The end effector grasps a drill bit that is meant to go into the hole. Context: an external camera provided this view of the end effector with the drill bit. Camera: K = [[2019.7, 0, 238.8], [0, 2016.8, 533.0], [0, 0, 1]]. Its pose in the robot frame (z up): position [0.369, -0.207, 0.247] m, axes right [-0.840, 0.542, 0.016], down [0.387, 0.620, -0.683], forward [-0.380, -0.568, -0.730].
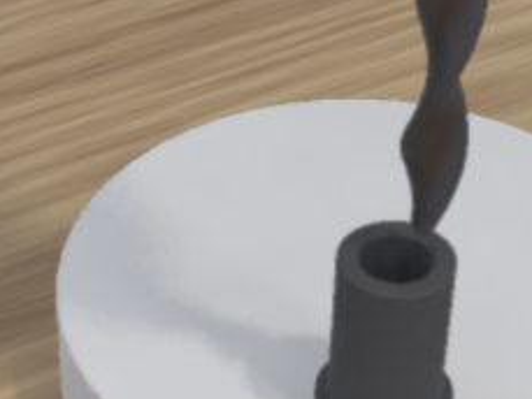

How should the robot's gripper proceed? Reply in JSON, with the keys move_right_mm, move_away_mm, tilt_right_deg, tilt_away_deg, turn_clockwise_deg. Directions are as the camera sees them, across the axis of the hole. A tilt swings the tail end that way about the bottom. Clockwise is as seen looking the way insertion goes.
{"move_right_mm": -3.7, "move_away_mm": 0.6, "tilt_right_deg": -1, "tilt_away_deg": 2, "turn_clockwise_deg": 0}

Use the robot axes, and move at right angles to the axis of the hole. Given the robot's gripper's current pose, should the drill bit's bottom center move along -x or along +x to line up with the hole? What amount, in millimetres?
+x, 2.5 mm

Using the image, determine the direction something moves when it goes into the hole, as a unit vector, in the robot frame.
[0.00, 0.00, -1.00]

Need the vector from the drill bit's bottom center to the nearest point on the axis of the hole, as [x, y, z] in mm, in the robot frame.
[2.5, -2.8, 0.0]

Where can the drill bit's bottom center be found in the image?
(425, 214)

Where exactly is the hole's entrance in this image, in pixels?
(396, 256)

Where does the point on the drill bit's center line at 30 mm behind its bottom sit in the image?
(445, 45)

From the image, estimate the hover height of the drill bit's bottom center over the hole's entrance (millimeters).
8.8 mm

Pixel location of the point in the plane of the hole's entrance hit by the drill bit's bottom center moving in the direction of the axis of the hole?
(420, 261)
